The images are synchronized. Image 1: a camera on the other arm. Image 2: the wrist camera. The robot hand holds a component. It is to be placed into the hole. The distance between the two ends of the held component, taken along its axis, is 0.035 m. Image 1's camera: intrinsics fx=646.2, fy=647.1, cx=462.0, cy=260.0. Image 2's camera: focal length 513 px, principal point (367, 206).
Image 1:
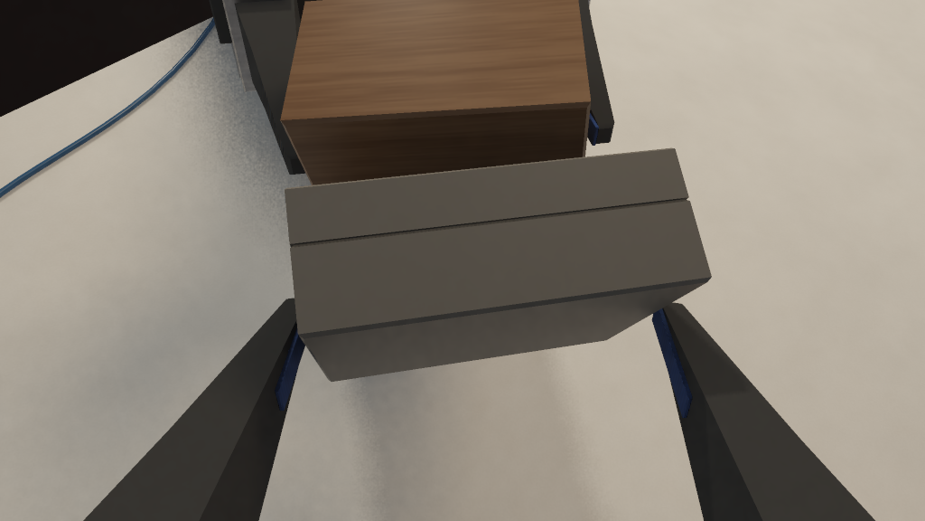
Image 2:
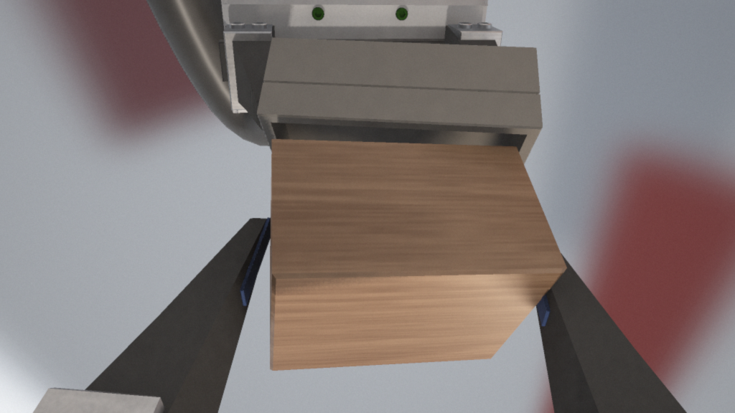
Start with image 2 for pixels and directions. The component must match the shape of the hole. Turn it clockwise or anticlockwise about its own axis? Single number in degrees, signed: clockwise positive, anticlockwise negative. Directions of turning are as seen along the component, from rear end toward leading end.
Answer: -10.9

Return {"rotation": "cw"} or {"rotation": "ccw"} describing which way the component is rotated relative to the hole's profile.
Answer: {"rotation": "cw"}

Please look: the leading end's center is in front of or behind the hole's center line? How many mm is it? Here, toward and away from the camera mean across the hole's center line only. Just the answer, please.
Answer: 3.6 mm in front

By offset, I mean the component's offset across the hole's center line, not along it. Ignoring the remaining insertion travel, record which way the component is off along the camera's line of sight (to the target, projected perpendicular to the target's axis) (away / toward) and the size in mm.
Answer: Toward, 3.6 mm

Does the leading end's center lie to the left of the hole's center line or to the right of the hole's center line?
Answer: left

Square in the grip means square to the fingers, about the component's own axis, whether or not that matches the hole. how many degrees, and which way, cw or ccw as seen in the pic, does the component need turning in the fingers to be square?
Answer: 9.5° ccw

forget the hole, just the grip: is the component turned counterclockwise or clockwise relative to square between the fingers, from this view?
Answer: clockwise

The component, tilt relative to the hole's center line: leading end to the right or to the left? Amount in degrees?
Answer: 11.0° left

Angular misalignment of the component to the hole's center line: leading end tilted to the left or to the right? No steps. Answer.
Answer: left

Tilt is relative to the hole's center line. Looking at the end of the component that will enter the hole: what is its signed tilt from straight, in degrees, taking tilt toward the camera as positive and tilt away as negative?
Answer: -13.5°

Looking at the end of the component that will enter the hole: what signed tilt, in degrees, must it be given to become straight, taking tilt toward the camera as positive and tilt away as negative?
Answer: 13.5°
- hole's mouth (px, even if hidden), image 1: (469, 222)
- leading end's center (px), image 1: (446, 187)
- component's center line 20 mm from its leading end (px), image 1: (448, 116)
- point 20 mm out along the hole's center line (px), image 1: (453, 134)
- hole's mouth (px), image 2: (395, 175)
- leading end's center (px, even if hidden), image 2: (382, 201)
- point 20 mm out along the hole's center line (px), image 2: (390, 244)
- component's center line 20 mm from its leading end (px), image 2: (393, 267)
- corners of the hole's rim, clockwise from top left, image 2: (270, 122), (527, 134), (489, 216), (299, 205)
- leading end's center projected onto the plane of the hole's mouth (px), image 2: (384, 168)
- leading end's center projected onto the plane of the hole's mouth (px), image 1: (453, 230)

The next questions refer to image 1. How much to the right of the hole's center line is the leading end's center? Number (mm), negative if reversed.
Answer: -3.4

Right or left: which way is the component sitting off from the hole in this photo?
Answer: left
